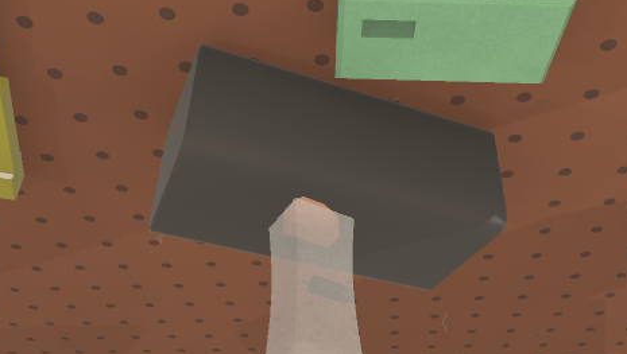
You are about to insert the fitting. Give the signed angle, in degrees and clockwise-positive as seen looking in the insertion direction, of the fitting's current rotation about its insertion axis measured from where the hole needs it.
+30°
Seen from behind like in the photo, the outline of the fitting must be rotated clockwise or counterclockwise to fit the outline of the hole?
counterclockwise
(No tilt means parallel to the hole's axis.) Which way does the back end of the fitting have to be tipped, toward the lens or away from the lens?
Away from the lens
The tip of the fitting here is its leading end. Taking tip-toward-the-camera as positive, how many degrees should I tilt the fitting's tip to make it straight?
6 degrees
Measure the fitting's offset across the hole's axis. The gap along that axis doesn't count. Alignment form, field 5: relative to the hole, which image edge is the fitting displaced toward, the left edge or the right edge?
Left edge
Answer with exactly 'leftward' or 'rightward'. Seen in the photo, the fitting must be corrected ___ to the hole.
rightward
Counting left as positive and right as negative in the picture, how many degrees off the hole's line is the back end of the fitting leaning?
-3°
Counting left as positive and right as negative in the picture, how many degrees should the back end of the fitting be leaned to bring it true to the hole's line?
3°
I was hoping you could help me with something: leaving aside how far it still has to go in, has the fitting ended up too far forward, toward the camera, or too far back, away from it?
back
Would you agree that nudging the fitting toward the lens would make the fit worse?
No
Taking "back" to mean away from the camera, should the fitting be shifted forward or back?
forward
